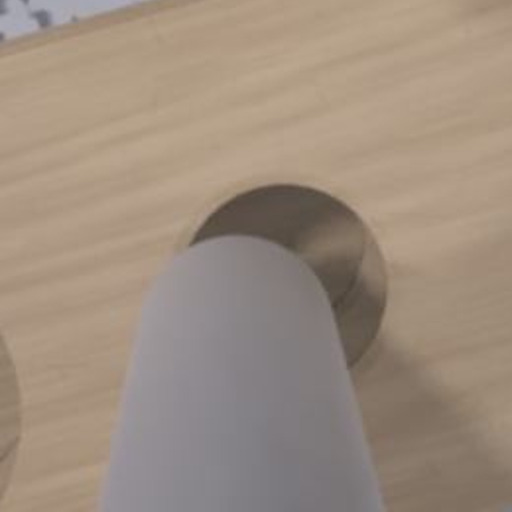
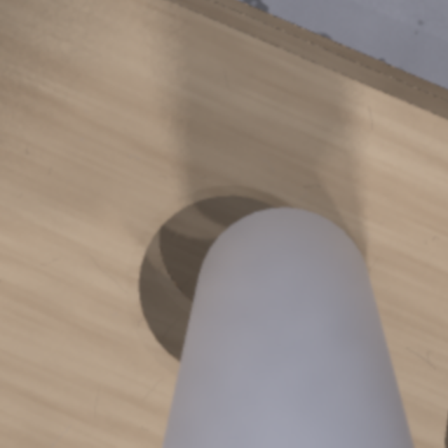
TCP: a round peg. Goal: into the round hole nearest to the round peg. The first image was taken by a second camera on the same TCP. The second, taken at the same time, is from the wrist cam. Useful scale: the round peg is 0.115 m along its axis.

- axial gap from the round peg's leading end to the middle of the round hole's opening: 1.9 mm
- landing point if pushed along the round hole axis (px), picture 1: (236, 328)
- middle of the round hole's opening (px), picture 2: (230, 288)
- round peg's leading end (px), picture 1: (236, 333)
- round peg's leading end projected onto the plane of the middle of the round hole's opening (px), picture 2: (284, 289)
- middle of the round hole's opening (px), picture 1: (284, 289)
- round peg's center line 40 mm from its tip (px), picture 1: (239, 469)
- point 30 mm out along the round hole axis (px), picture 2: (215, 371)
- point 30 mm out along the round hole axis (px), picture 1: (300, 370)
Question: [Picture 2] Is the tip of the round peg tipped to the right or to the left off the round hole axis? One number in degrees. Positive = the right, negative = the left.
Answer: -1
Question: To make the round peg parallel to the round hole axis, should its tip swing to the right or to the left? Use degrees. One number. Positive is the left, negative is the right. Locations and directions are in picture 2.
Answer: -1
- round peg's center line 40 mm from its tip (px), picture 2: (286, 415)
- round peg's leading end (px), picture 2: (284, 293)
